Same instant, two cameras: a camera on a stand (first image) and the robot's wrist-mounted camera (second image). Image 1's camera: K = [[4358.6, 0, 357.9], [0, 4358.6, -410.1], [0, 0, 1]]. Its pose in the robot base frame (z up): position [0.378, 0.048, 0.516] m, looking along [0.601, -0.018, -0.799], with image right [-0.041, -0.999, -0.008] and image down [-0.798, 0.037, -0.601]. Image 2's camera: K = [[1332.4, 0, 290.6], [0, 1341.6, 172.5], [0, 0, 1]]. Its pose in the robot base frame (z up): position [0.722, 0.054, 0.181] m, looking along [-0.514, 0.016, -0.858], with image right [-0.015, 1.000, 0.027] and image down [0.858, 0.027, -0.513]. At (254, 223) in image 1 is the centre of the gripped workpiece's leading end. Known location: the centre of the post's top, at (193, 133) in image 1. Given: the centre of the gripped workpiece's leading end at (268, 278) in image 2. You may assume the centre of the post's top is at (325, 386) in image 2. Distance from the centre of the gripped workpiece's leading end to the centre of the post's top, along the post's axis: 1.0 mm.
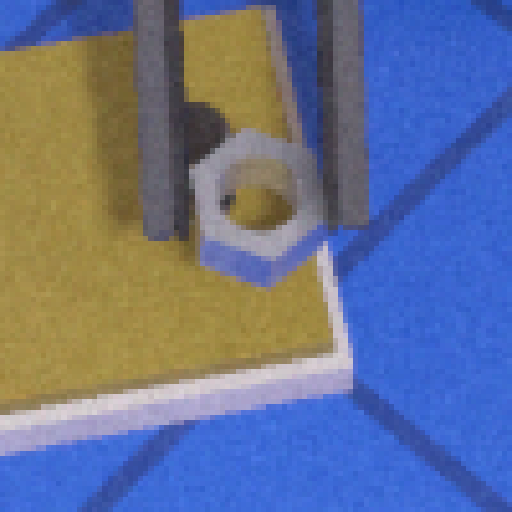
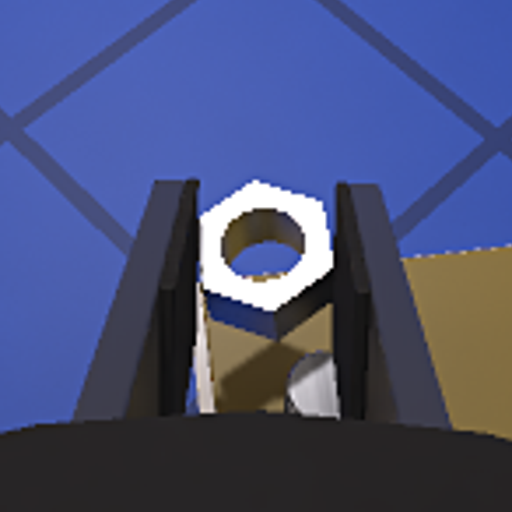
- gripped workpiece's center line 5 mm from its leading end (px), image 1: (257, 206)
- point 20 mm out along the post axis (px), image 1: (187, 52)
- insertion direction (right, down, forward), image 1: [0.01, 0.60, 0.80]
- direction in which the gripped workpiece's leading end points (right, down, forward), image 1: [-0.08, 0.56, 0.82]
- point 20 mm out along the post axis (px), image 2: (334, 317)
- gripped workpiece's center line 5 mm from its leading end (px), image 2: (265, 258)
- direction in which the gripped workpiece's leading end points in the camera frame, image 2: [0.06, 0.56, 0.83]
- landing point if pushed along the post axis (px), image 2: (267, 281)
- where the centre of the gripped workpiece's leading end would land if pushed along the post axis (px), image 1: (255, 227)
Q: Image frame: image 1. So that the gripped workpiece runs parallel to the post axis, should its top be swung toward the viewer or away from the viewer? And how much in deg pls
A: 3° away
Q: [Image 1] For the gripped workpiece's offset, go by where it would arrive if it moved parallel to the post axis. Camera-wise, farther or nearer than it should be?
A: Nearer
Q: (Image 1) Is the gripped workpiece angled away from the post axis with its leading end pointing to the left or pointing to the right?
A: left
